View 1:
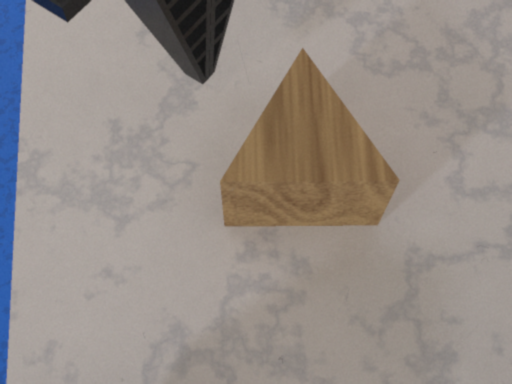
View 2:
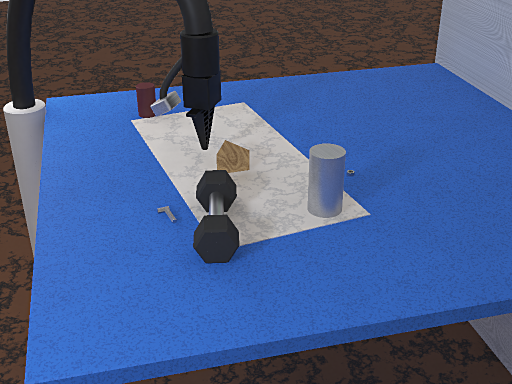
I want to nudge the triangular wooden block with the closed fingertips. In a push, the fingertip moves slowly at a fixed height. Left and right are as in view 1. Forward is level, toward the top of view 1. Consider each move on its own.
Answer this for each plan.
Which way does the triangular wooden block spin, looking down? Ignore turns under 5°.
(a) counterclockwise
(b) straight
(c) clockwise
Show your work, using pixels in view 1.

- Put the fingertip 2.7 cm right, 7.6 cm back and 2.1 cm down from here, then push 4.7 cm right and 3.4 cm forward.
Center of mass: [303, 160]
Path: [266, 269] to [381, 188]
Looking along the push, its line passes 2.4 cm right of the center of mass.
Pushing on the right turns it counterclockwise.
Answer: a

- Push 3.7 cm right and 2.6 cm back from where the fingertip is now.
Center of mass: [303, 160]
Path: [200, 73] to [292, 128]
Looking along the push, its line passes 0.5 cm left of the center of mass.
Pushing on the left turns it clockwise.
Answer: c
